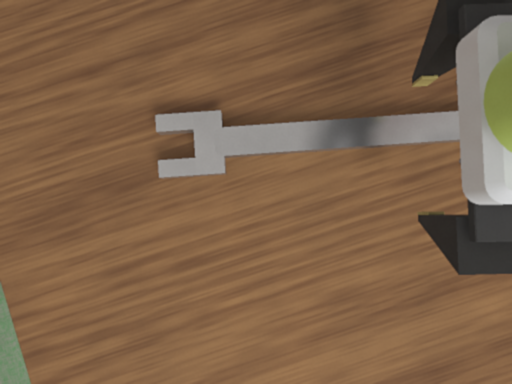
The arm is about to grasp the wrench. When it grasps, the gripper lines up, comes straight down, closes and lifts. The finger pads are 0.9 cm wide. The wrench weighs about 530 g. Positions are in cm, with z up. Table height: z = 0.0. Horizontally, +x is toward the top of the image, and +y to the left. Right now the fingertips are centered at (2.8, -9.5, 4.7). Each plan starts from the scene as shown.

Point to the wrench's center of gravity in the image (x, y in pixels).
(312, 136)

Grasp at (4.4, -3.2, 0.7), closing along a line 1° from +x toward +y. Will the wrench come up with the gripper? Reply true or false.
true

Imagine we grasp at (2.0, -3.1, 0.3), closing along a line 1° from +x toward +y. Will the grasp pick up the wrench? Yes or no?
Yes
